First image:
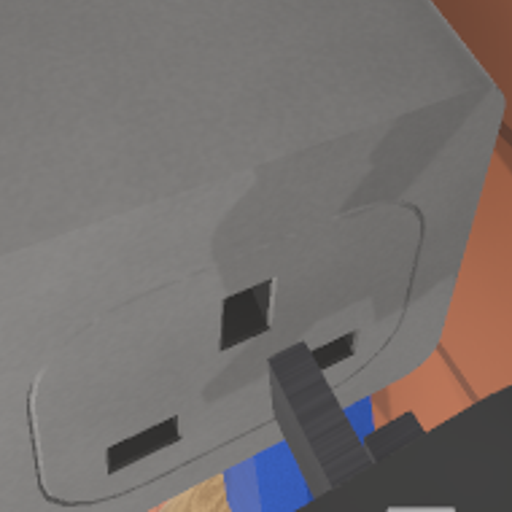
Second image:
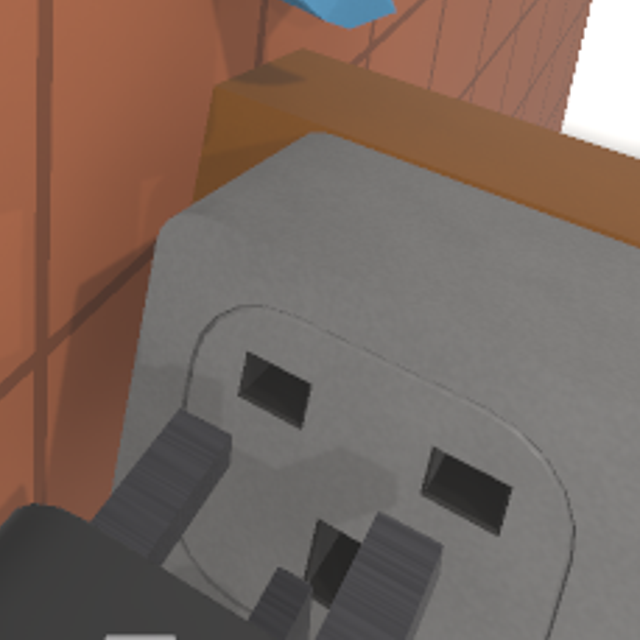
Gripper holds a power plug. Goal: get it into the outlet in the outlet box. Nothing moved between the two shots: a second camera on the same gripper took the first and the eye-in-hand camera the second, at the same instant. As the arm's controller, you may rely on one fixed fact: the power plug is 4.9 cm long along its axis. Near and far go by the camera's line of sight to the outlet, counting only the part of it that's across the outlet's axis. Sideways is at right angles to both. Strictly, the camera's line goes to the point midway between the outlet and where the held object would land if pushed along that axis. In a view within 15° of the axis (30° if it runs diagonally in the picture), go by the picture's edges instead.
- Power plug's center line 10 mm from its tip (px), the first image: [332, 506]
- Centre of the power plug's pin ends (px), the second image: [298, 549]
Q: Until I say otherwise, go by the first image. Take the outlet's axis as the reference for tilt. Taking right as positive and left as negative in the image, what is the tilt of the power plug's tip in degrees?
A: -3°
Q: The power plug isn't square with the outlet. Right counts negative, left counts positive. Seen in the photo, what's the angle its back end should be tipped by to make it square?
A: 3°
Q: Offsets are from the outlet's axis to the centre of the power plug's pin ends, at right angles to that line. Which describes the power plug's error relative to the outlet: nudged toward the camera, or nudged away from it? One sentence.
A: It's nudged away from the camera.
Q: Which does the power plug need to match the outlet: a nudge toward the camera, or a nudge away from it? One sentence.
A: It needs a nudge toward the camera.
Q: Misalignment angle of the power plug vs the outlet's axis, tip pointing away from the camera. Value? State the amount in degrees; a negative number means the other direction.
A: 14
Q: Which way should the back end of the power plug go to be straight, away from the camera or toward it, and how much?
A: Away from the camera, 14 degrees.
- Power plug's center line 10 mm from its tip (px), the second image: [251, 634]
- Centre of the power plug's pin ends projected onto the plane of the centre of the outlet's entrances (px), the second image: [332, 498]
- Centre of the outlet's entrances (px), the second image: [346, 512]
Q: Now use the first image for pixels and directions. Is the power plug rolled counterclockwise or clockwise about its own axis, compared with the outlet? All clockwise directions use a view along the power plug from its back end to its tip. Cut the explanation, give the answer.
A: Counterclockwise
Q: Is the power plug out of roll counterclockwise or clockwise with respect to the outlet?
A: Counterclockwise
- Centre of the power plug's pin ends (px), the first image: [292, 424]
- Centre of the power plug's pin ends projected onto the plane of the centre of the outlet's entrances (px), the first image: [260, 348]
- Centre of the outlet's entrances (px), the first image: [244, 352]
